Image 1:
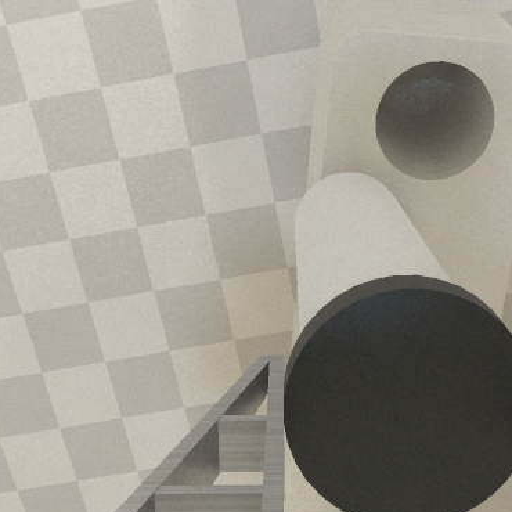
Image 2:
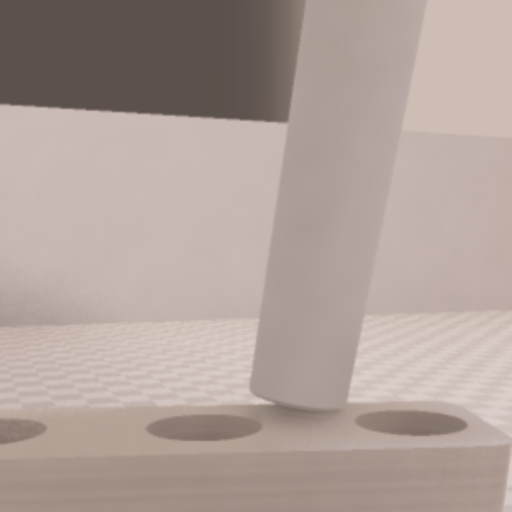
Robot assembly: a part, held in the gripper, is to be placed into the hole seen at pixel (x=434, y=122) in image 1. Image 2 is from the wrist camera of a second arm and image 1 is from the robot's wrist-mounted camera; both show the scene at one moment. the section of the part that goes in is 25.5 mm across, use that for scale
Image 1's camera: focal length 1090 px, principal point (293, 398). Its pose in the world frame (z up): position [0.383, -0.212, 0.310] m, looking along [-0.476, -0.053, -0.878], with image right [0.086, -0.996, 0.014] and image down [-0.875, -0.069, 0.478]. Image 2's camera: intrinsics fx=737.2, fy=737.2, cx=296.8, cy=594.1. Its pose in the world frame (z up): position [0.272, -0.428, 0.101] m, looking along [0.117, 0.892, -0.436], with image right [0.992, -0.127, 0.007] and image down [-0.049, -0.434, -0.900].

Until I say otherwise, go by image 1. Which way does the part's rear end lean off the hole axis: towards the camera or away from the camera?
Towards
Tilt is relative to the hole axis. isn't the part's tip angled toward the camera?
no
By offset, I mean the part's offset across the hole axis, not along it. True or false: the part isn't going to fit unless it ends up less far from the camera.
True
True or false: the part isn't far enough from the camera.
False
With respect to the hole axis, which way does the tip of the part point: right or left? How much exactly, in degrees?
Left, 3 deg
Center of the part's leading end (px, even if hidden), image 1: (347, 225)
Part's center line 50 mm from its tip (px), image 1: (362, 268)
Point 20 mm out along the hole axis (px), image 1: (446, 146)
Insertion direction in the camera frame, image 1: [-0.01, -0.48, 0.88]
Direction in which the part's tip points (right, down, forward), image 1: [-0.01, -0.32, 0.95]
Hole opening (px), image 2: (410, 422)
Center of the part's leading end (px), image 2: (297, 400)
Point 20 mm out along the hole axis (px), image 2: (416, 335)
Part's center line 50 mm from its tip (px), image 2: (334, 183)
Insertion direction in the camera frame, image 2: [-0.01, 0.90, 0.44]
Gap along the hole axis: 2.1 mm
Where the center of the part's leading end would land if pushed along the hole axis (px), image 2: (297, 409)
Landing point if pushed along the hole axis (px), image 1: (347, 222)
